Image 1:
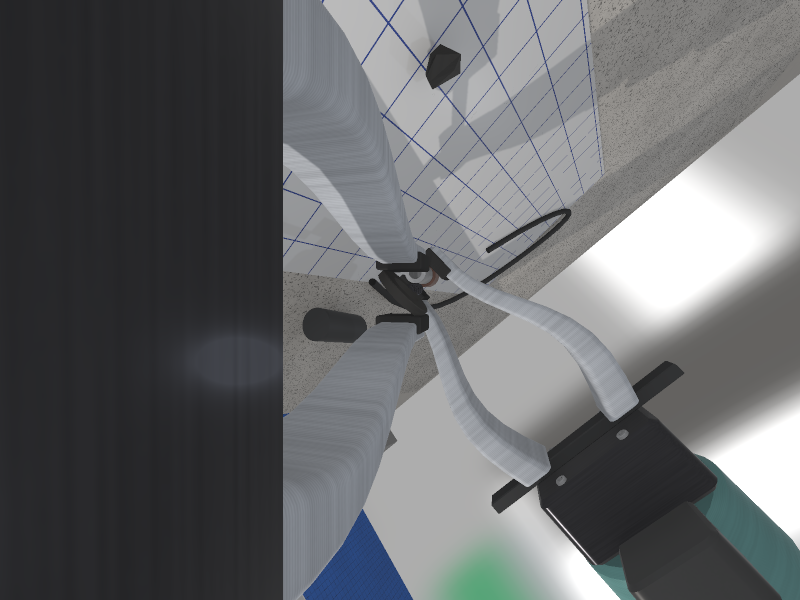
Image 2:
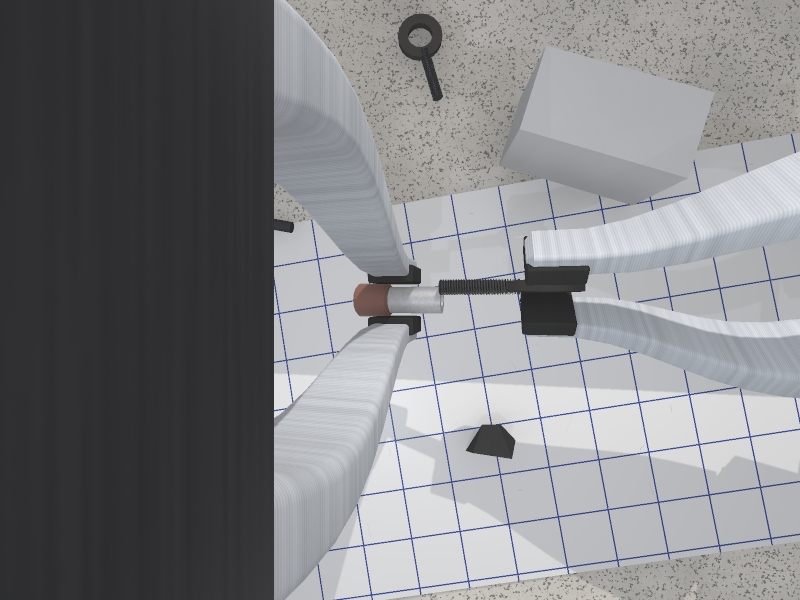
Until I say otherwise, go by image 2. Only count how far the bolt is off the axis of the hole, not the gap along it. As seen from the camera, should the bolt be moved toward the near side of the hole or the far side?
far
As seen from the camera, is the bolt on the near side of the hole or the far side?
near
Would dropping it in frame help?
Yes
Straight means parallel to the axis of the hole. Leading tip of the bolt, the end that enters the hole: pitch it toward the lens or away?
Toward the lens
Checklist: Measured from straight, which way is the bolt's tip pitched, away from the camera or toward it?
The tip is pitched 4.5° away from the camera.
